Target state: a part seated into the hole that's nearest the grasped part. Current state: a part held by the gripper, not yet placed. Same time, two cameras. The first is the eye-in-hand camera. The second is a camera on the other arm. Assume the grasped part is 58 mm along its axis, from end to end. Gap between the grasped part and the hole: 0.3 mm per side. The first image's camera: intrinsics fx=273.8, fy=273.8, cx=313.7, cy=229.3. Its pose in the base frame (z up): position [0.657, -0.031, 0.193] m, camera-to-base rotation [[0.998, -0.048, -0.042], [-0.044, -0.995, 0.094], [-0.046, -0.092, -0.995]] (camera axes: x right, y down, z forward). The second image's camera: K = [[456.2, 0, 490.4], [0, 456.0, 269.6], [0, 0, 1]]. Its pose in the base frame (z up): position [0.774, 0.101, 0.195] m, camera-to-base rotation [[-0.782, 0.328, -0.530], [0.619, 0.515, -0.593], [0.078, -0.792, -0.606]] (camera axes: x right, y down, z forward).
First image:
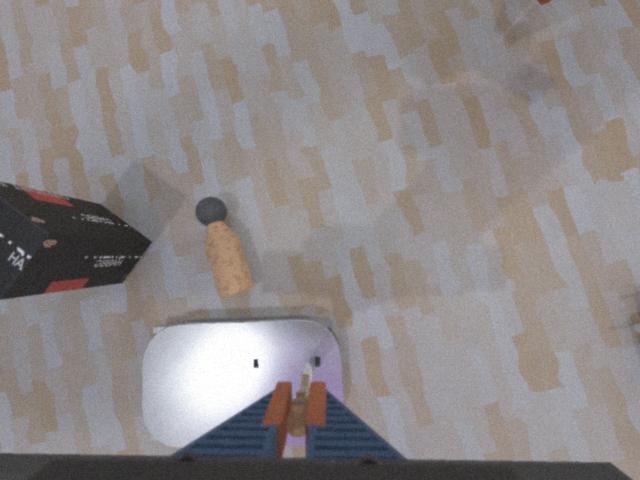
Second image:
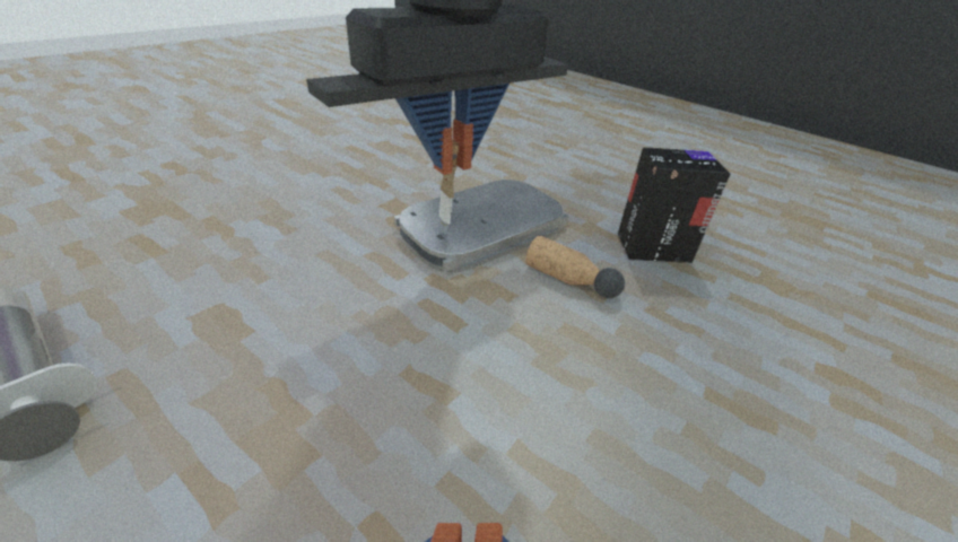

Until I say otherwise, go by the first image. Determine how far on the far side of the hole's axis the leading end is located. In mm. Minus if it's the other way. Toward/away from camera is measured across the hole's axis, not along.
3.5

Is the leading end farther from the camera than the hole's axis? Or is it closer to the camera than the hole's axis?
farther
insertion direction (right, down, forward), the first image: [0.05, 0.09, 0.99]
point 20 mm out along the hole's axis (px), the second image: (440, 207)

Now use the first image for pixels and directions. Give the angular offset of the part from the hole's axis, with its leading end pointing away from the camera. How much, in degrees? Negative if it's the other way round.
6

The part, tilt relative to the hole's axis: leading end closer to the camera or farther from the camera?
farther
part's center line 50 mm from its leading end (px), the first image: (299, 412)
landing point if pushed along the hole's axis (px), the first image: (309, 367)
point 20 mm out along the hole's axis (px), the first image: (315, 379)
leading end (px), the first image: (309, 367)
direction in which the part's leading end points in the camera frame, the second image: [-0.14, 0.73, 0.66]
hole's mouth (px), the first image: (317, 361)
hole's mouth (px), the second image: (440, 237)
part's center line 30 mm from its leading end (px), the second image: (447, 189)

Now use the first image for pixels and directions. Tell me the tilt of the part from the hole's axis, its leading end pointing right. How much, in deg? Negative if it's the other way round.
1
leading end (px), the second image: (443, 232)
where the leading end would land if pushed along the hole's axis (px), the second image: (443, 232)
